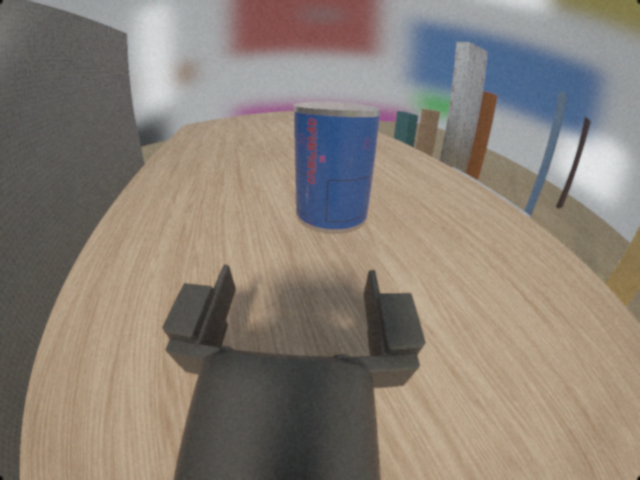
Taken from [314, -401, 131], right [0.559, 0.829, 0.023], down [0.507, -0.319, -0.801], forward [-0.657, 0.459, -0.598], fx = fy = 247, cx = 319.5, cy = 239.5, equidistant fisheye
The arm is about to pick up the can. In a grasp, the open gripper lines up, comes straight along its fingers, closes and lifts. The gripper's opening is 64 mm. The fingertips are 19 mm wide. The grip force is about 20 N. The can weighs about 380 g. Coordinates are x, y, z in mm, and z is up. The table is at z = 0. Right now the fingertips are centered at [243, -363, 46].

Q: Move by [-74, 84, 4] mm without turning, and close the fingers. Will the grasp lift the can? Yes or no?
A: No
